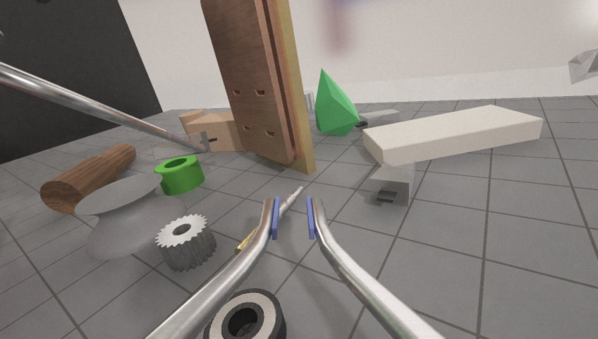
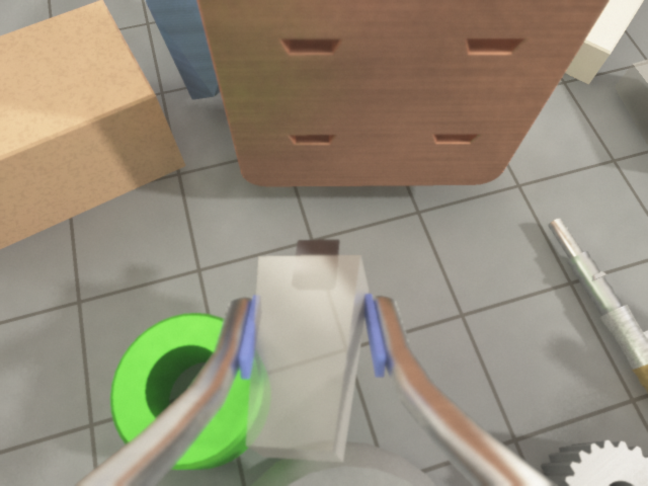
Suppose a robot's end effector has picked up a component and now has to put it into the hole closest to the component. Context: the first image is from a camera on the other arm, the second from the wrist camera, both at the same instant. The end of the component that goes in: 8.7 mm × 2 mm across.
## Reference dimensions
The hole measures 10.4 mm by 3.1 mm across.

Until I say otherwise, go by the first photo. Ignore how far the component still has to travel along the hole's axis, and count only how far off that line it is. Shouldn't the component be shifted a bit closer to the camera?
No
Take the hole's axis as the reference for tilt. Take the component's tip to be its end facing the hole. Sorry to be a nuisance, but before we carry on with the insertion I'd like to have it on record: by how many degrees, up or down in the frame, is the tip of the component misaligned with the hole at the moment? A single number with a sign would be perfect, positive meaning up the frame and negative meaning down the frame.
-8°
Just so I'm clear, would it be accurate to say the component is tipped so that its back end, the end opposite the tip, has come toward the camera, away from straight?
No
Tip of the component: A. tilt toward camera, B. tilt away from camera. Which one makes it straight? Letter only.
B
